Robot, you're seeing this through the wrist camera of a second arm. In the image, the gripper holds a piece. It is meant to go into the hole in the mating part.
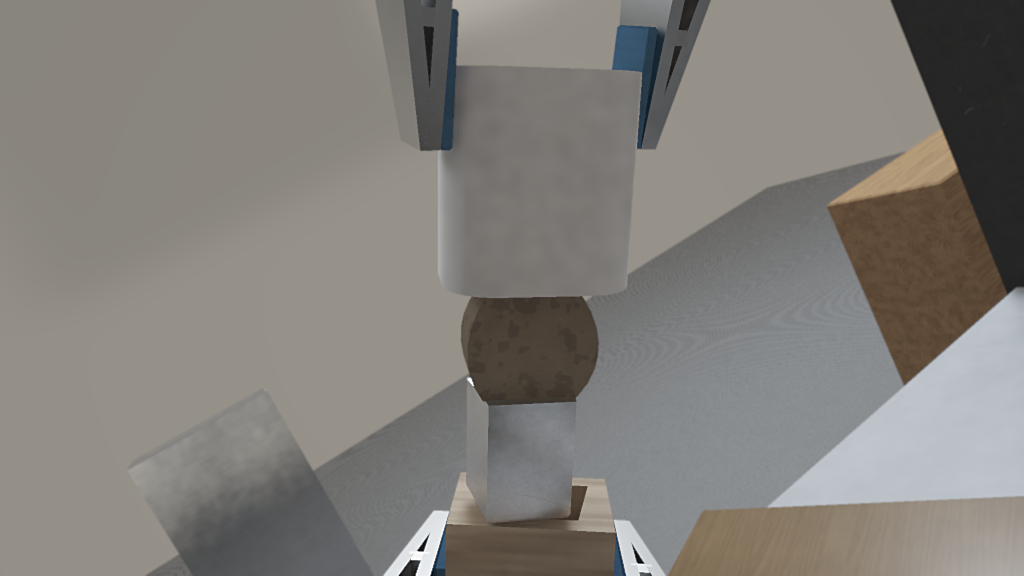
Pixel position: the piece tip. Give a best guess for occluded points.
[522, 502]

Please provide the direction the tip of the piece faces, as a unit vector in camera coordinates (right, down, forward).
[-0.02, 0.97, 0.26]

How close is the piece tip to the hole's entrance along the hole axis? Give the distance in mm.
1.8 mm

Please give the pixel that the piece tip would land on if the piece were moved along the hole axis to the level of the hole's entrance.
[521, 509]

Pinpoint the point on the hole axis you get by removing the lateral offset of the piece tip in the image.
[531, 493]

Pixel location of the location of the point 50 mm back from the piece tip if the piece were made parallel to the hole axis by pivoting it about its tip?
[528, 293]

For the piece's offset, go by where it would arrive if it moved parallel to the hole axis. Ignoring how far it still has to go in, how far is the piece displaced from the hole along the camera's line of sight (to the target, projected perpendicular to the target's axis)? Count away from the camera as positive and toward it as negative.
-5.1 mm

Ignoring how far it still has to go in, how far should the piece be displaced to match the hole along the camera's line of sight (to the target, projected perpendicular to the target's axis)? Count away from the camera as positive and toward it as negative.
+5.1 mm

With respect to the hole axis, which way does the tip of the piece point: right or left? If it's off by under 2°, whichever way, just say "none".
none

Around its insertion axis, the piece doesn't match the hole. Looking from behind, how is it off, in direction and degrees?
Counter-clockwise by 13°

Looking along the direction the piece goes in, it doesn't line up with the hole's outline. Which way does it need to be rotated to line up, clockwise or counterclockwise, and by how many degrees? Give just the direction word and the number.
clockwise 13

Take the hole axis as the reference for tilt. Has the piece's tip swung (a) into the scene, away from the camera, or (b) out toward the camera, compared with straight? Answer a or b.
a

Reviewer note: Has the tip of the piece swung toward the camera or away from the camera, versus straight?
The tip has swung 6° away from the camera.

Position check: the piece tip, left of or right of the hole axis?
Left
